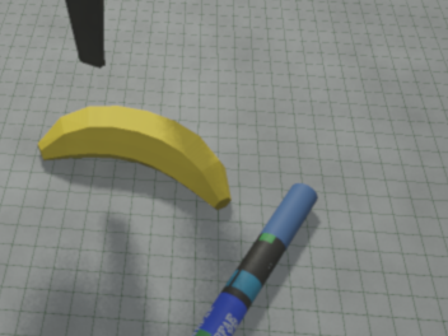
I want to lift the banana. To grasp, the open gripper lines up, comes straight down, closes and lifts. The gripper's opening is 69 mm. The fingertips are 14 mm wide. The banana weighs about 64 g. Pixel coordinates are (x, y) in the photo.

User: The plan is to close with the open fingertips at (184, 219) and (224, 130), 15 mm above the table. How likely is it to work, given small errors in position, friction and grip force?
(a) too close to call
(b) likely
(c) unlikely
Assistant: a
